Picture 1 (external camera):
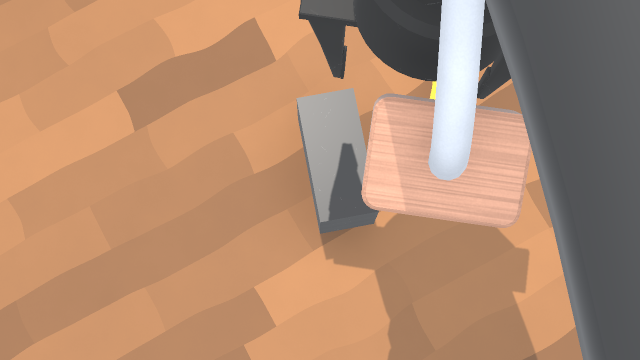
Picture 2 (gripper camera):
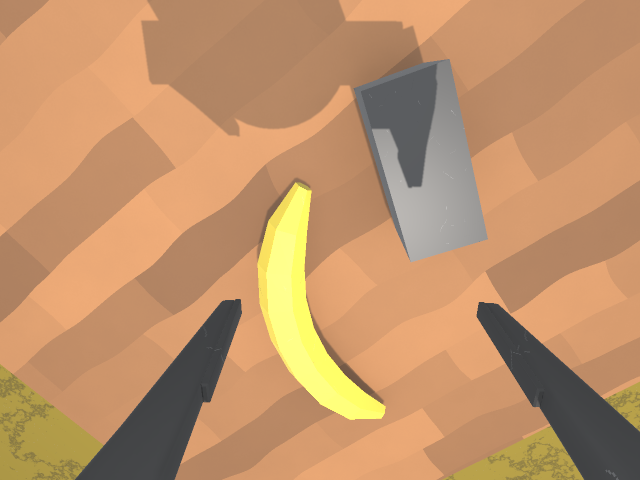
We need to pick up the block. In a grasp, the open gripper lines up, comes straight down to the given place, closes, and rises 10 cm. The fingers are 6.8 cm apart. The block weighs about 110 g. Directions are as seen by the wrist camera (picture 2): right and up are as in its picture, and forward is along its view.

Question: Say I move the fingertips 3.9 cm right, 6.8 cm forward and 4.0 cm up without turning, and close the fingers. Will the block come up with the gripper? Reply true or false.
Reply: true

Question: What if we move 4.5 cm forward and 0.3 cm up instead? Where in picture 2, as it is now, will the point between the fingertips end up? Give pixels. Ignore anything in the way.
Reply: (347, 281)

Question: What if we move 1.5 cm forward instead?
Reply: (354, 300)
